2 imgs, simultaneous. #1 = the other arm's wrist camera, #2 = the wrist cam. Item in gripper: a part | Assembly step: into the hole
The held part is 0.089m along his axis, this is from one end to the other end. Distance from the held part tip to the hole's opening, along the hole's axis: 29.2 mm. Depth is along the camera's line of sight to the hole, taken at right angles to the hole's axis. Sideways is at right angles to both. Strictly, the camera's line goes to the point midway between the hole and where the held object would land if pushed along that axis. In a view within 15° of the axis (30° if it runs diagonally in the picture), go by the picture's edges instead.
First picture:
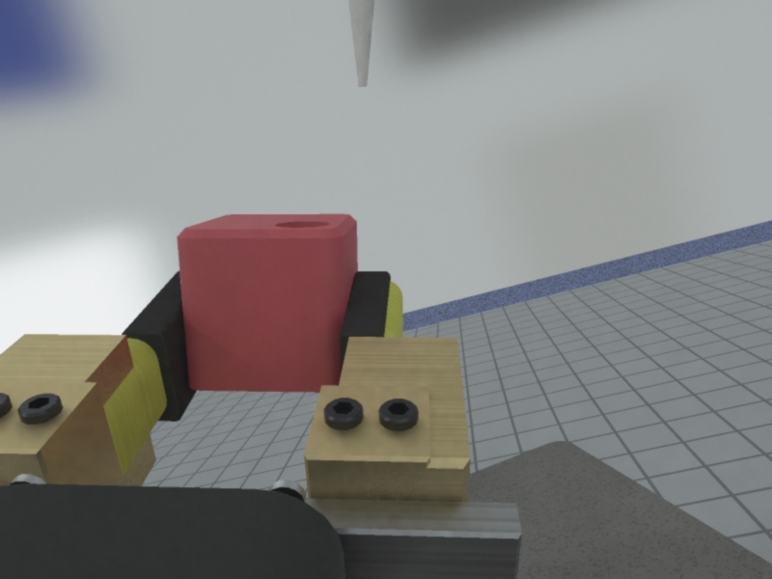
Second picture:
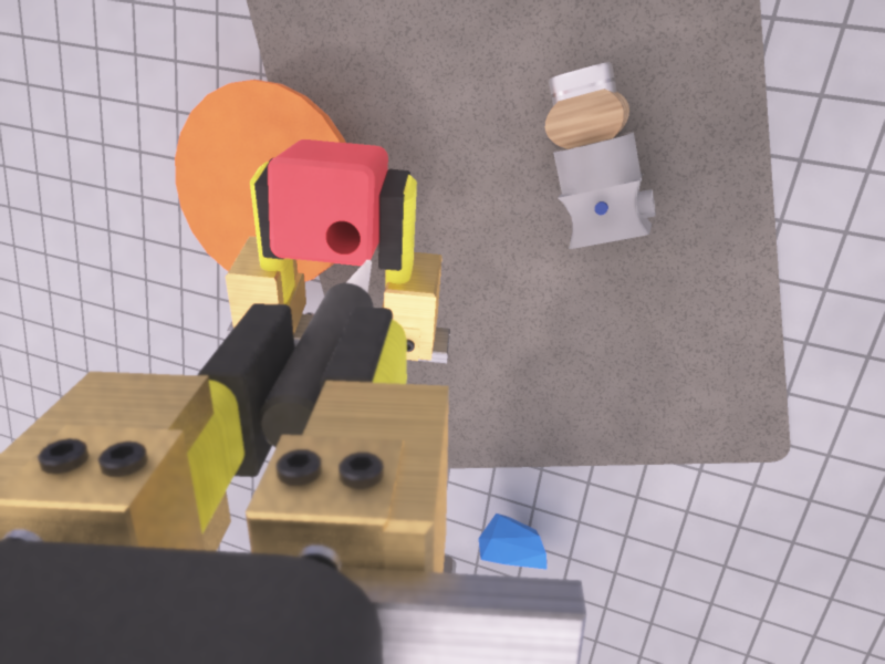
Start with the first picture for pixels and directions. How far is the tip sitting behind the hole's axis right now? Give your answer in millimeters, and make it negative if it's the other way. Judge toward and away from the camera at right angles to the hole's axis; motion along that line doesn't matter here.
1
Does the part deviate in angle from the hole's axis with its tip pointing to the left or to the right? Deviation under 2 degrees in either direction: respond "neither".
neither
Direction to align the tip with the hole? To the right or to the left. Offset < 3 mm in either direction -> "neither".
left
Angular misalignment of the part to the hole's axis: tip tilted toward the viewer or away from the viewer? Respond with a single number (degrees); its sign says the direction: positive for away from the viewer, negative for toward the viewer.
0
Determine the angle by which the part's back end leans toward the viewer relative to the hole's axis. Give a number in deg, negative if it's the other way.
0
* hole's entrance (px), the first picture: [302, 224]
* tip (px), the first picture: [362, 86]
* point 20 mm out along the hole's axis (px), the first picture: [299, 130]
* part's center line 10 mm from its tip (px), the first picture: [361, 36]
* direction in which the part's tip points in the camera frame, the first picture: [0.01, 0.97, 0.22]
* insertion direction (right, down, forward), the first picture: [0.01, 0.98, 0.22]
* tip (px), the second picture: [368, 262]
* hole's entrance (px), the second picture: [343, 237]
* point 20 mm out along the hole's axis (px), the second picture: [330, 257]
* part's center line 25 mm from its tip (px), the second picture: [353, 294]
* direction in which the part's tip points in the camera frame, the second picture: [0.06, -0.43, 0.90]
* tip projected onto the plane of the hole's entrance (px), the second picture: [382, 233]
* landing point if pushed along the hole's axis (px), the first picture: [364, 222]
